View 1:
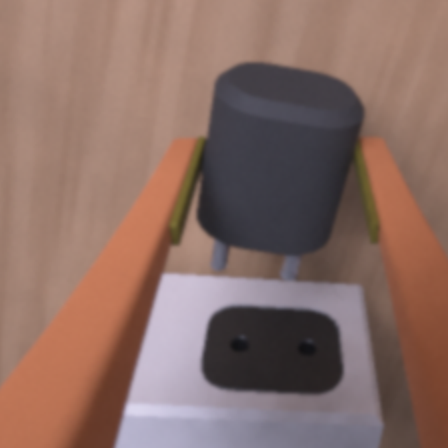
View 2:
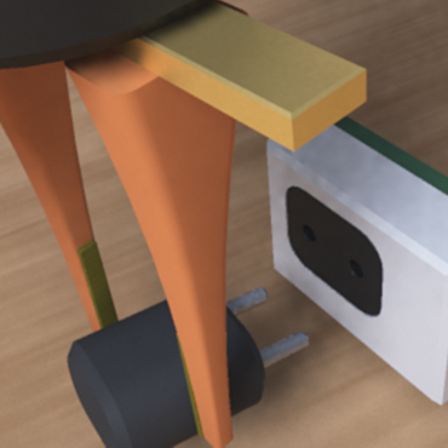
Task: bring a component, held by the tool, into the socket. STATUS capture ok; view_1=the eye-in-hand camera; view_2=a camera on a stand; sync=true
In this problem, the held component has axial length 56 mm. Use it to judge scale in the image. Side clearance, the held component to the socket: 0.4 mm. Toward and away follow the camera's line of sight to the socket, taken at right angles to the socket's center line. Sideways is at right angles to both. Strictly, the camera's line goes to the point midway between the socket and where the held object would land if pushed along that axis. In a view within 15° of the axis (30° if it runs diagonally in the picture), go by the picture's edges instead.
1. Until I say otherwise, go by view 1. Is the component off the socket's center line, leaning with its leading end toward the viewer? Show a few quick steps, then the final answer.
If it were straight, the component would be seen about 50° from end-on
It's seen about 47° from end-on
Its back end leans 50 - 47 = 3° toward the viewer, so its leading end points away from the viewer
=> No
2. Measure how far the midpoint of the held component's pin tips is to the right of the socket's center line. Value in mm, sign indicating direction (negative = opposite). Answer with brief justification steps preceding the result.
Leading end at (253, 271), socket at (273, 345)
Gap along the axis ≈ 23.6 mm
Pushed straight in, it lands at (248, 336)
Its miss has a component of 25.6 px to the left
Scale that way ≈ 3.53 px/mm
Offset = 25.6 / 3.53 = 7.3 mm
=> -7.3
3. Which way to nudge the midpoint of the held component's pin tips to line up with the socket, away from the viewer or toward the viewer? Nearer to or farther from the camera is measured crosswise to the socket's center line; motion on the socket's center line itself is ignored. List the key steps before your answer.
View 1: leading end at (253, 271), socket at (273, 345)
View 2: leading end at (284, 314), socket at (331, 251)
Let g be the gap along the axis, d the offset away from view 1's camera, and s the offset to the right in view 1
s ≈ -7.3 mm
In view 1 it looks 18.1 mm out along the axis: 0.69 g + 0.73 d + 0.02 s = 18.1
In view 2 it looks 7.5 mm across the axis (down is positive): 0.59 d - 0.81 s = 7.5
Solving: g = 23.6 mm, d = 2.7 mm
=> Toward
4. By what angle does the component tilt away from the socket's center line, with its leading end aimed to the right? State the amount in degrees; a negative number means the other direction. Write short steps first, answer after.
Leading end at (253, 271)
50 mm back along its center line: (288, 109)
If it were straight, that would be at (265, 101)
The difference has a component of 23.1 px to the right
At about 4.34 px/mm, that's 23.1 / 4.34 = 5.3 mm
Its back end leans asin(5.3 / 50) = 6° that way, so its leading end points to the left
=> -6
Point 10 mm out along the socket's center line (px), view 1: (276, 319)
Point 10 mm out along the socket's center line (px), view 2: (304, 268)
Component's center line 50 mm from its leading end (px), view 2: (115, 396)
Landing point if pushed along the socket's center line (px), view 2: (349, 272)
